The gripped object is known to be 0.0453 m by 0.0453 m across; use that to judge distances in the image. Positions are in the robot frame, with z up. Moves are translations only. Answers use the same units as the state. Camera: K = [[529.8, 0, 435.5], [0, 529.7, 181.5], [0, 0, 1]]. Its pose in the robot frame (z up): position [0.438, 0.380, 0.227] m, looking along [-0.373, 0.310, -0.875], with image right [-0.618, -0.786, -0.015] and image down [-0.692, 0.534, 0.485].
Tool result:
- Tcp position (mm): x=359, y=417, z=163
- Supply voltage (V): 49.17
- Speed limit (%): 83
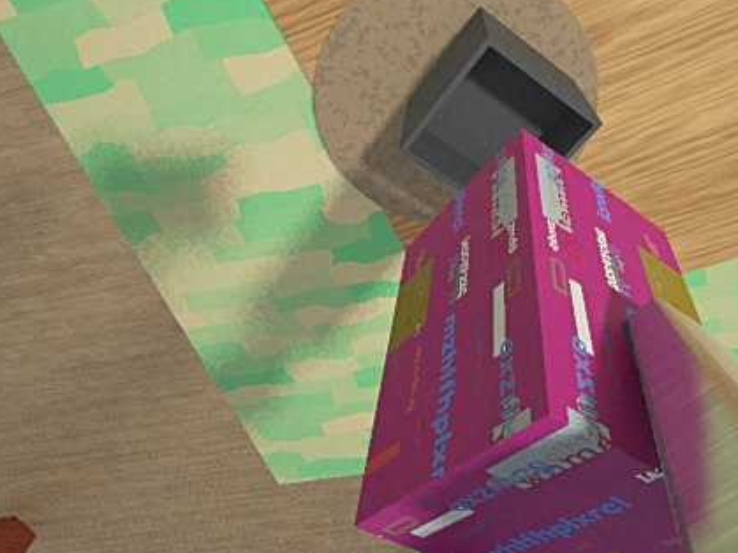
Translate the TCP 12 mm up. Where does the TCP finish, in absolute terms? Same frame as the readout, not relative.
x=359, y=417, z=175
